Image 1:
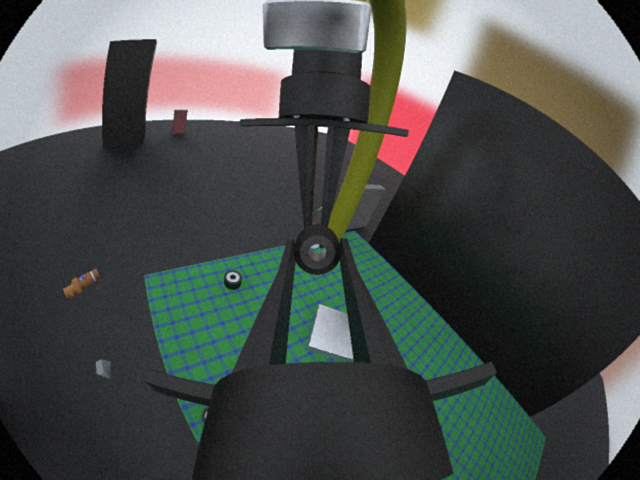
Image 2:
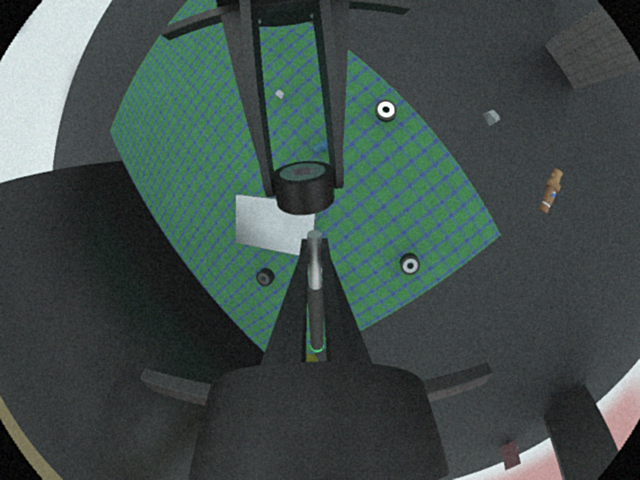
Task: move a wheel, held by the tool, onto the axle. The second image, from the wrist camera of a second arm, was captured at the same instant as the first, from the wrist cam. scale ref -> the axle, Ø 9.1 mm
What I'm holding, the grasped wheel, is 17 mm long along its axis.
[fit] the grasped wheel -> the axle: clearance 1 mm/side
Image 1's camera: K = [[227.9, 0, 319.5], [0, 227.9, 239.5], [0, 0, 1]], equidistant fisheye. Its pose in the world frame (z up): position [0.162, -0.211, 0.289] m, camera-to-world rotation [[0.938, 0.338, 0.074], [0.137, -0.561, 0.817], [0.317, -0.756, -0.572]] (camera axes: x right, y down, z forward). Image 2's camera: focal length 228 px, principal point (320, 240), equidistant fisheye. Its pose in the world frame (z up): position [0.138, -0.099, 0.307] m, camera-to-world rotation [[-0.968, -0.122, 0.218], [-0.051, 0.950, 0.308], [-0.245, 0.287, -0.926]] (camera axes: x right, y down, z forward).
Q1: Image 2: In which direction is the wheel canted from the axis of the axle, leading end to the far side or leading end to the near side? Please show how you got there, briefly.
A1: Leading end at (305, 200)
10 mm back along its center line: (303, 183)
If it were straight, that would be at (305, 182)
The difference has a component of 0.4 px to the near side
At about 0.7 px/mm, that's 0.4 / 0.7 = 0.6 mm
Its rear end leans asin(0.6 / 10) = 3° that way, so its leading end points to the far side
So: Far side
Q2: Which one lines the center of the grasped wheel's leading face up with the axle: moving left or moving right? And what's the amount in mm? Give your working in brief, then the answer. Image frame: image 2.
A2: Leading end at (305, 200), axle at (314, 233)
Gap along the axis ≈ 25.9 mm
Pushed straight on, it lands at (307, 240)
Its miss has a component of 7.2 px left
Scale that way ≈ 1.67 px/mm
Offset = 7.2 / 1.67 = 4.3 mm
So: Right, 4.3 mm
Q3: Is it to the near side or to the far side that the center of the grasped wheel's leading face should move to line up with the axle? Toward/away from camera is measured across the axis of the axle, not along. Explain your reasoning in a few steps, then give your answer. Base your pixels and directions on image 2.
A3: Image 2: leading end at (305, 200), axle at (314, 233)
Image 1: leading end at (317, 245), axle at (313, 243)
Let g be the gap along the axis, d the offset away from image 2's camera, and s the offset to the right in image 2
s ≈ -4.3 mm
In image 2 it looks 17.6 mm out along the axis: 0.83 g + 0.56 d + 0.01 s = 17.6
In image 1 it looks 1.0 mm out along the axis: 0.32 g + 0.93 d + 0.19 s = 1.0
Solving: g = 26.0 mm, d = -7.0 mm
So: Far side
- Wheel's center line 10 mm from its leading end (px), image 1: (317, 249)
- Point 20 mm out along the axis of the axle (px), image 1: (311, 251)
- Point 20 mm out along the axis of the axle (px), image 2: (313, 204)
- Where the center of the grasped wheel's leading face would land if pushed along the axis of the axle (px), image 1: (319, 235)
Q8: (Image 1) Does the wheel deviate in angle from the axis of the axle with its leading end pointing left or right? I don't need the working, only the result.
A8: Left
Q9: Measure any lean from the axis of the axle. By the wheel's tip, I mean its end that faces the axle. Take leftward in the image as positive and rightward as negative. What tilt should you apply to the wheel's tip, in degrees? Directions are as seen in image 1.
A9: -3°
